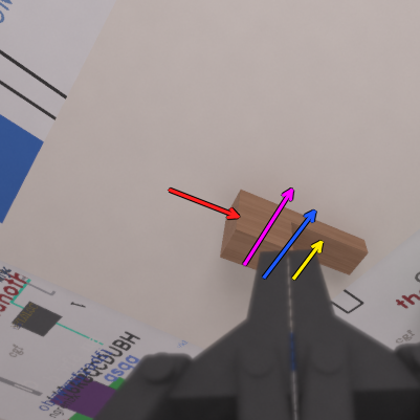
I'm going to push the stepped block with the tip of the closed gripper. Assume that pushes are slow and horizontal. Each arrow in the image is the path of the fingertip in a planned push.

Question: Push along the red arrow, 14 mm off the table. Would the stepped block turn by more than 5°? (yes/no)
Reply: no
